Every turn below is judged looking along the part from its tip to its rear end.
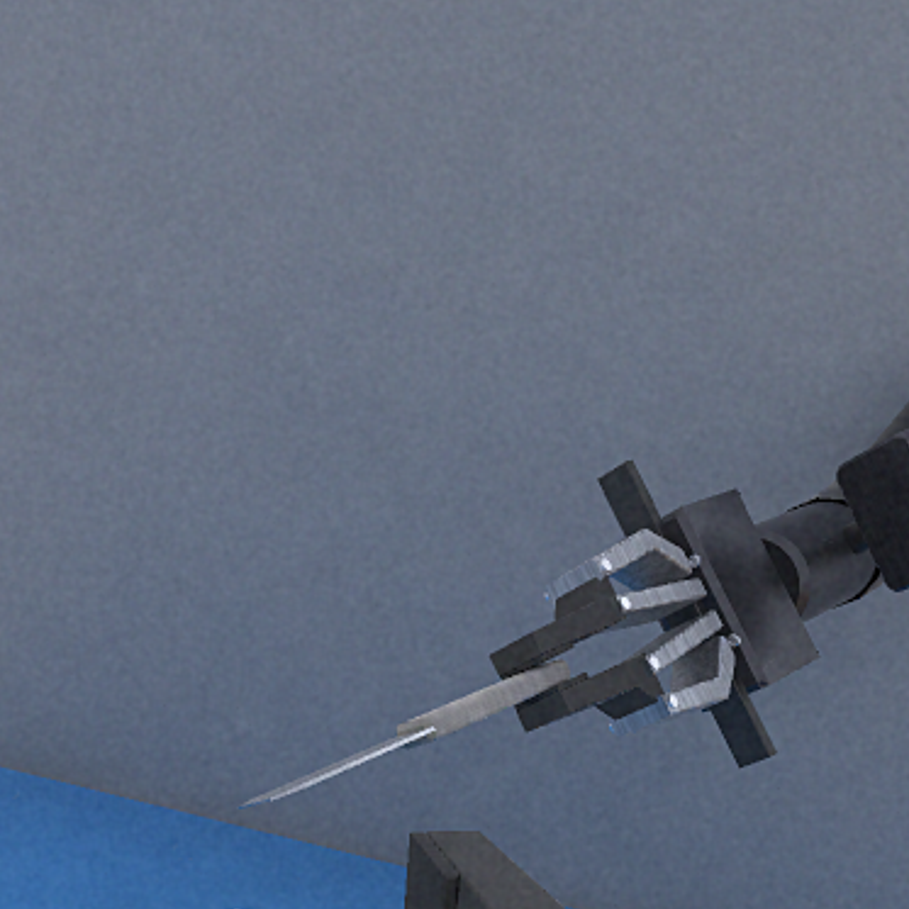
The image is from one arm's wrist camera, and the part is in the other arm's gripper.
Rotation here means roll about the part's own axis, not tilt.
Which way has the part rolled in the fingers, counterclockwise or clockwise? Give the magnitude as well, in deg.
clockwise, 8 degrees

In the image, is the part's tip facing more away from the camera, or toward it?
toward
